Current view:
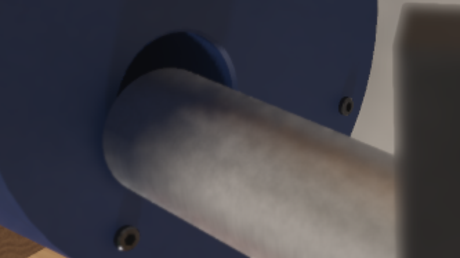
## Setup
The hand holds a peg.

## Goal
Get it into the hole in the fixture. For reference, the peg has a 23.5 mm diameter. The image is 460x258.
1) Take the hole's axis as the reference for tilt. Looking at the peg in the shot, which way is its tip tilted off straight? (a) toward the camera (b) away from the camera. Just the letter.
b

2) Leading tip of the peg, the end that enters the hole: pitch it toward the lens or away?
Toward the lens

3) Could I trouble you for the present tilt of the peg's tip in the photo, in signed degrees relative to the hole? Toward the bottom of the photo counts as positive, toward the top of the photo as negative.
-4°

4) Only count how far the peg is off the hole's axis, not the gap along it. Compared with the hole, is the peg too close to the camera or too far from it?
Too close

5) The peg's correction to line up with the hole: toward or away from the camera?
Away

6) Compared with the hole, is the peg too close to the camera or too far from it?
Too close

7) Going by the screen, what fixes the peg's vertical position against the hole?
Bring it higher

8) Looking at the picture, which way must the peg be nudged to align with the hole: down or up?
Up
